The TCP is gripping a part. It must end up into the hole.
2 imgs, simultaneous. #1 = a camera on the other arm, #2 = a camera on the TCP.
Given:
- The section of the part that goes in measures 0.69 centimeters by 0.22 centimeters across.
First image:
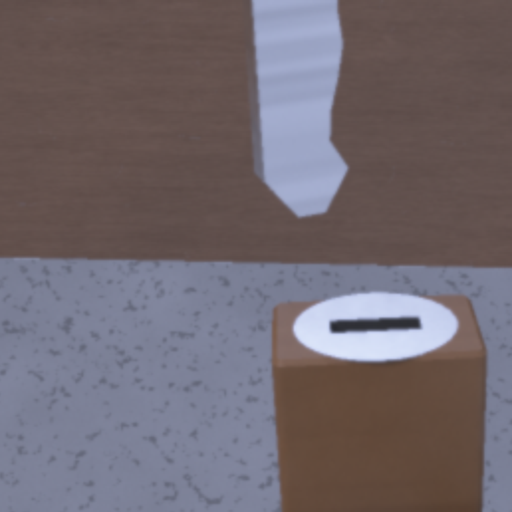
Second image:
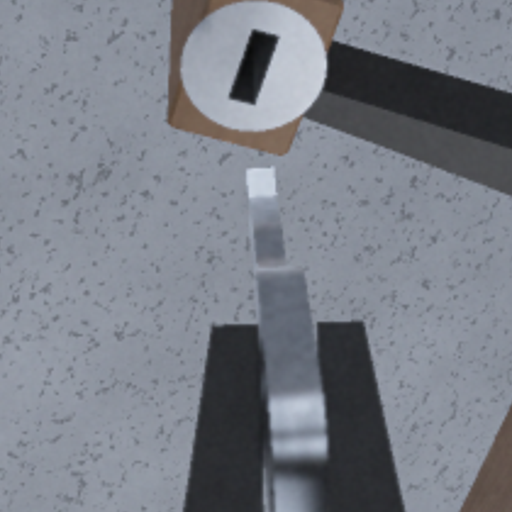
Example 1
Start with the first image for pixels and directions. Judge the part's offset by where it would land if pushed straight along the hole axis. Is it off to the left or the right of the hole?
left
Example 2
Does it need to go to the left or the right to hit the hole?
right
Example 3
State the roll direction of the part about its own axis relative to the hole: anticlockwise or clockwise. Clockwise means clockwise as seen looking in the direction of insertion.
anticlockwise
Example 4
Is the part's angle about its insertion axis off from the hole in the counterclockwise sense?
Yes.
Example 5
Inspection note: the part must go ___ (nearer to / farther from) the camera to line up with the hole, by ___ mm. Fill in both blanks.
Farther from, 1.9 mm
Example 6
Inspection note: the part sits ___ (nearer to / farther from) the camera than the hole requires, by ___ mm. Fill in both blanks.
Nearer to, 1.9 mm
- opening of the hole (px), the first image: [375, 325]
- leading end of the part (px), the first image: [306, 209]
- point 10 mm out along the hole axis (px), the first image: [372, 201]
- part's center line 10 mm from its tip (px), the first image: [299, 70]
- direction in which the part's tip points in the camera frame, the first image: [0.04, 0.84, 0.54]
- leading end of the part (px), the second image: [259, 178]
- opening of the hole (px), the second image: [253, 67]
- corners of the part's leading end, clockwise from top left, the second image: [245, 169], [272, 167], [272, 188], [246, 189]
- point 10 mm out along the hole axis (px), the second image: [256, 123]
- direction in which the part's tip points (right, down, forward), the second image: [-0.02, -0.58, 0.81]
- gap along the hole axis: 10.3 mm
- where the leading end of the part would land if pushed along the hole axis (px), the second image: [255, 119]
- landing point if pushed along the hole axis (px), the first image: [313, 337]
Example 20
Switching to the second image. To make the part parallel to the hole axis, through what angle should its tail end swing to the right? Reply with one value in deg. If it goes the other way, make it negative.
-2
